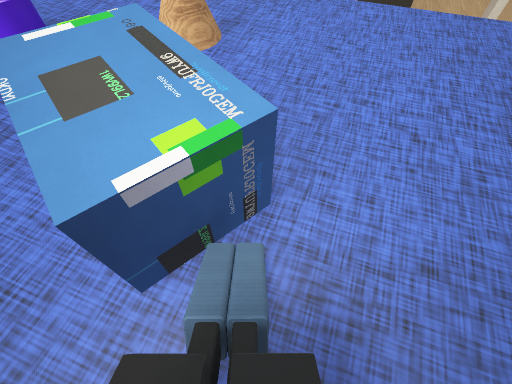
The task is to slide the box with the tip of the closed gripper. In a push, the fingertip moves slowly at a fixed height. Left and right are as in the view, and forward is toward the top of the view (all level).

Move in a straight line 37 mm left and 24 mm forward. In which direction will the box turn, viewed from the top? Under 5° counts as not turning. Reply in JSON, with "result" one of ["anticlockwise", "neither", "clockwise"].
{"result": "clockwise"}
